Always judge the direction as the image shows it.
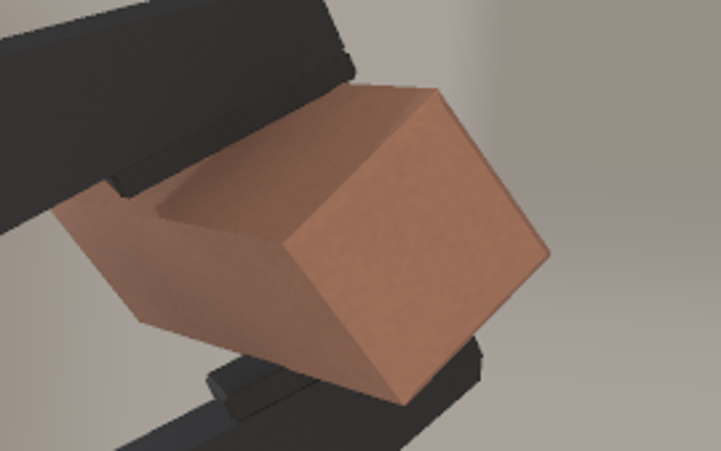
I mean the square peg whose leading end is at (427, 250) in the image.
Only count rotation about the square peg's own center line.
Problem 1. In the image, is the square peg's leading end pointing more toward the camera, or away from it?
Toward

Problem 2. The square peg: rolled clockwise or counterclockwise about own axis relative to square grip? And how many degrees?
11 degrees counterclockwise
